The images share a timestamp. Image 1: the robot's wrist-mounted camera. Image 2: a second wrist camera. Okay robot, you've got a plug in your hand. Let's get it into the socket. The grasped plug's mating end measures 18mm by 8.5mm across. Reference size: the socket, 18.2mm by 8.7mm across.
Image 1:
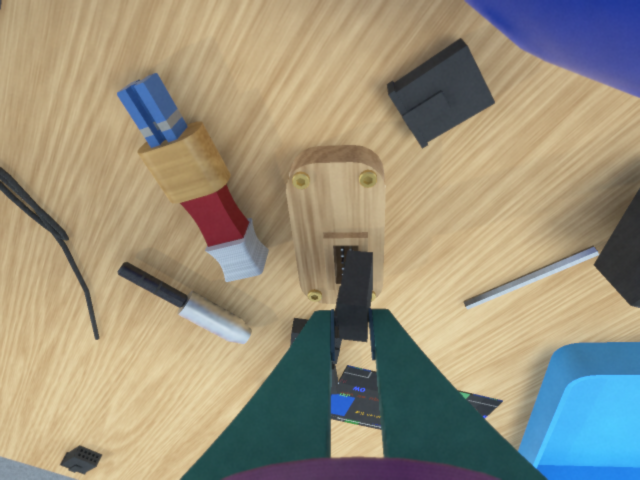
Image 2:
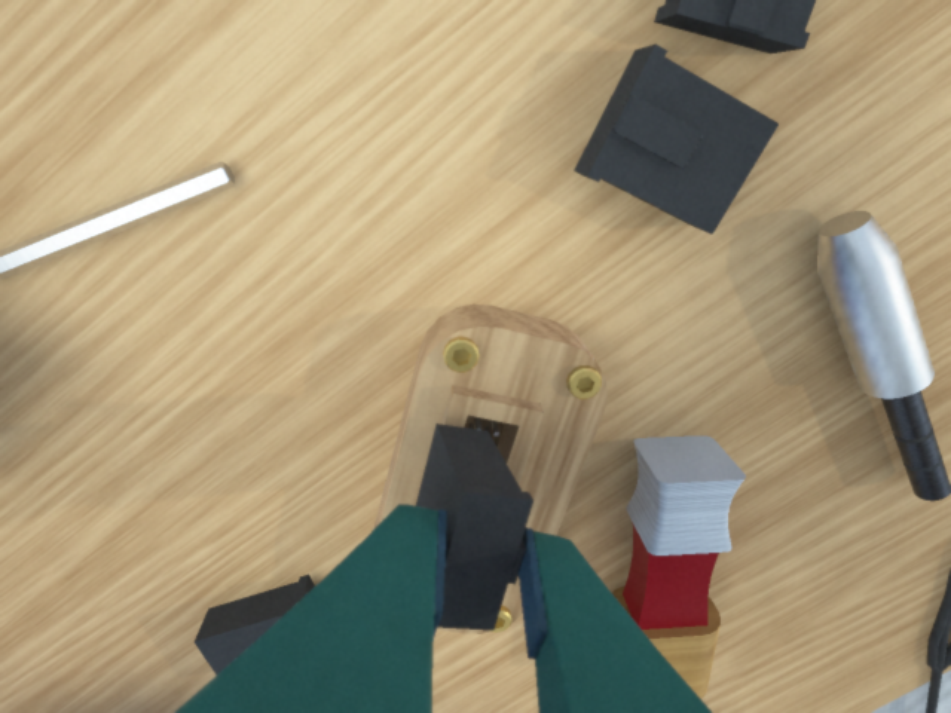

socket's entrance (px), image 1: [346, 265]
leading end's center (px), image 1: [360, 268]
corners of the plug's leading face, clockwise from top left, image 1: [347, 249], [373, 251], [373, 286], [349, 284]
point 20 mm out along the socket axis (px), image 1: [344, 307]
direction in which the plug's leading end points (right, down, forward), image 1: [0.18, -0.70, 0.69]
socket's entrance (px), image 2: [478, 467]
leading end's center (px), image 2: [448, 477]
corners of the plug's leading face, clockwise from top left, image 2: [436, 422], [487, 430], [460, 528], [410, 523]
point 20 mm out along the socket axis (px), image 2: [491, 548]
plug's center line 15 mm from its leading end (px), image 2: [467, 530]
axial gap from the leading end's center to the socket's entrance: 3 mm
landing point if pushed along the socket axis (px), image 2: [447, 467]
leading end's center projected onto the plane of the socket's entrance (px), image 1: [360, 263]

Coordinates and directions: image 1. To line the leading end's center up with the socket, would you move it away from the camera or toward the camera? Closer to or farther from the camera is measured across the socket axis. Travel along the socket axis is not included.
away

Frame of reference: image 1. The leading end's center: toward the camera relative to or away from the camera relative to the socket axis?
toward

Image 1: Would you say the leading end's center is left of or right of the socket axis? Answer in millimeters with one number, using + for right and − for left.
5

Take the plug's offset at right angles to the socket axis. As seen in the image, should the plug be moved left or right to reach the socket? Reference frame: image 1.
Left

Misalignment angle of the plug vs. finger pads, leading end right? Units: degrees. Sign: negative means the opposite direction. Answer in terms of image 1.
9.4

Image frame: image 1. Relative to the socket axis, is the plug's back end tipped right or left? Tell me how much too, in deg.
left, 6.3 degrees

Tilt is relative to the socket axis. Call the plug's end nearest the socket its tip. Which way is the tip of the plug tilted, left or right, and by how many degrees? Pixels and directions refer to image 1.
Right, 6.3 degrees

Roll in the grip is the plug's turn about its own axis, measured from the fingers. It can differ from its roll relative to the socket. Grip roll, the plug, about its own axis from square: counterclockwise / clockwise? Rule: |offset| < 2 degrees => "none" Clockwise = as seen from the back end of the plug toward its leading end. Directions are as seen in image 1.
none

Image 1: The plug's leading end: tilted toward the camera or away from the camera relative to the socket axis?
toward

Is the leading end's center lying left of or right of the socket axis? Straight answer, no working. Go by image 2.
left

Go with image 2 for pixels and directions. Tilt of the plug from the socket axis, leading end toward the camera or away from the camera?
away

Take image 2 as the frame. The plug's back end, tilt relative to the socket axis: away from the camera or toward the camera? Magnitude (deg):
toward, 3.7 degrees

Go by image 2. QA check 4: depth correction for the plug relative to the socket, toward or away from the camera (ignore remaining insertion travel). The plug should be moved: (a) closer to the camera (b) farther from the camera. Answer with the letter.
b
